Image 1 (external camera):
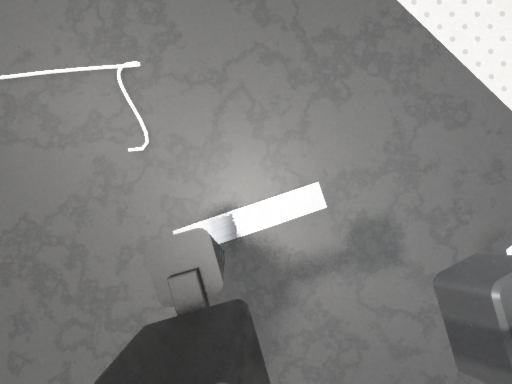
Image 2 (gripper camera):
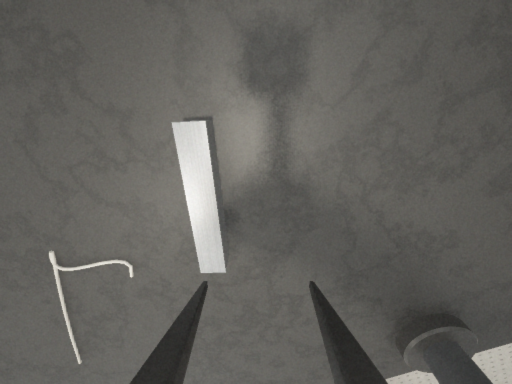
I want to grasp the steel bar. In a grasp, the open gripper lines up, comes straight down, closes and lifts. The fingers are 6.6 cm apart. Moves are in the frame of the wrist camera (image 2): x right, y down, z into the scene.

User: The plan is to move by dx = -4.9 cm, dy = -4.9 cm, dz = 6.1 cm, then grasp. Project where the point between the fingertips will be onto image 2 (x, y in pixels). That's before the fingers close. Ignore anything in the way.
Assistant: (206, 203)

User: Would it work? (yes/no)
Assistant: yes

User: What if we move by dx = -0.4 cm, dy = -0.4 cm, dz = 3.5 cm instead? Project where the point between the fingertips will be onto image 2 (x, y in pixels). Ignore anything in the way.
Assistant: (253, 260)
